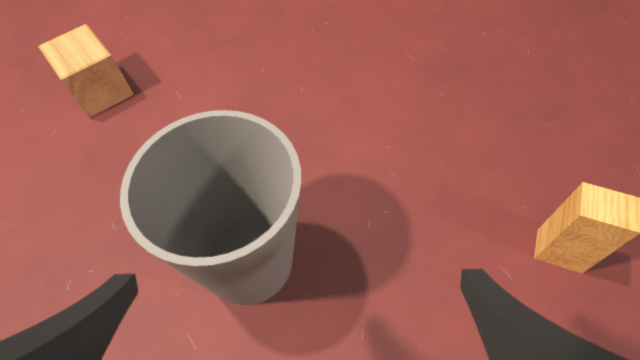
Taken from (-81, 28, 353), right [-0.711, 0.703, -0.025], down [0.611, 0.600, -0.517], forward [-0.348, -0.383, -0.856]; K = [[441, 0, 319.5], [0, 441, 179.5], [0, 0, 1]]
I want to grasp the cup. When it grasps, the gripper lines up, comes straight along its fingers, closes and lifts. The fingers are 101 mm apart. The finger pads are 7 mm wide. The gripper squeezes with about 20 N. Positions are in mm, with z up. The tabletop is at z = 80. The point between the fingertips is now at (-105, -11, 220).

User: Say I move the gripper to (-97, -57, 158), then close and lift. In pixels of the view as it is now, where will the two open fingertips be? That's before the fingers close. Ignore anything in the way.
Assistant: (119, 267) and (336, 264)

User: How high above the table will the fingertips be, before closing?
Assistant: 78 mm

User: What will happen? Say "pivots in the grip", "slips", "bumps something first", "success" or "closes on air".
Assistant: slips

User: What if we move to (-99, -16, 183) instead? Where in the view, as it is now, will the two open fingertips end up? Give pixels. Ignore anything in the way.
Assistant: (155, 314) and (418, 311)

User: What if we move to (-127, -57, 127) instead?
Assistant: (190, 249) and (374, 247)

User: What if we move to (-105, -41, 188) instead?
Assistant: (127, 256) and (379, 253)

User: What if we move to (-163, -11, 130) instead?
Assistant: (294, 260) and (484, 257)
